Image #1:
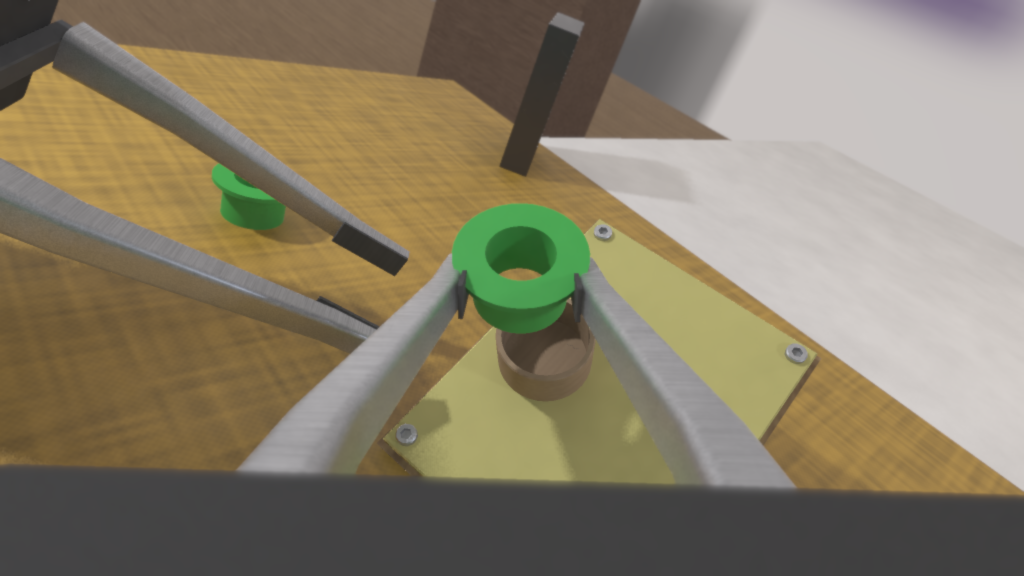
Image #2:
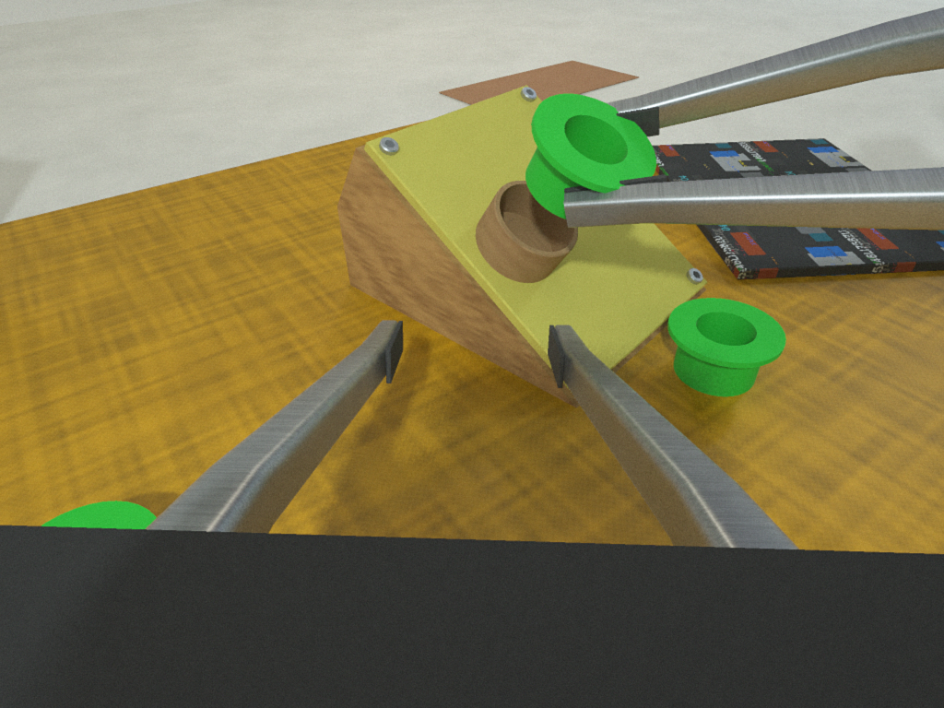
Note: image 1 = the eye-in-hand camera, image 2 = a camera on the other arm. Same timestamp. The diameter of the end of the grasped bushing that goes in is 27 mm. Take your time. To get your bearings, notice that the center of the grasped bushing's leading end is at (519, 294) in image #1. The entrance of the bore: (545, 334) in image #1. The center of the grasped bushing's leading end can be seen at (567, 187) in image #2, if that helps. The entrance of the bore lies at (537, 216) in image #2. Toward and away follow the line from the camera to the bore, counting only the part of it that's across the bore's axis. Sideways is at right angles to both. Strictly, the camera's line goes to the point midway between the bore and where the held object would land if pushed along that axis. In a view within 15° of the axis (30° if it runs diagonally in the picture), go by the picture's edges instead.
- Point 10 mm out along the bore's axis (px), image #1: (545, 318)
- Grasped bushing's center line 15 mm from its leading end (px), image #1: (520, 260)
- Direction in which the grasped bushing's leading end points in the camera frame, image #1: [-0.01, 0.61, 0.79]
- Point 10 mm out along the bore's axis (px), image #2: (552, 197)
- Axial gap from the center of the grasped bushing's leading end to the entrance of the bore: 22.2 mm
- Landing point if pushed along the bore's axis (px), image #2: (533, 232)
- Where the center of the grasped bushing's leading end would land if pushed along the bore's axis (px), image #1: (521, 331)
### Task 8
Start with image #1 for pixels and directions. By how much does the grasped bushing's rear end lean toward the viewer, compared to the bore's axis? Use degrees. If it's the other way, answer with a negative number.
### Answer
-5
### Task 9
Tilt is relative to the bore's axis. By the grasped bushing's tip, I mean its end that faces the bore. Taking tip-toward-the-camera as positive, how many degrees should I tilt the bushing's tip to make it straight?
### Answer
-5 degrees
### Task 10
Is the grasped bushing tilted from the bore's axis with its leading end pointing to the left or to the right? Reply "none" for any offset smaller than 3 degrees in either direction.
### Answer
none
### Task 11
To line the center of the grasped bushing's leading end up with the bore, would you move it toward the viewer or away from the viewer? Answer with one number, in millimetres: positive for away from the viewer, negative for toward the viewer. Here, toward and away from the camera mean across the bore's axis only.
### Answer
-1.3
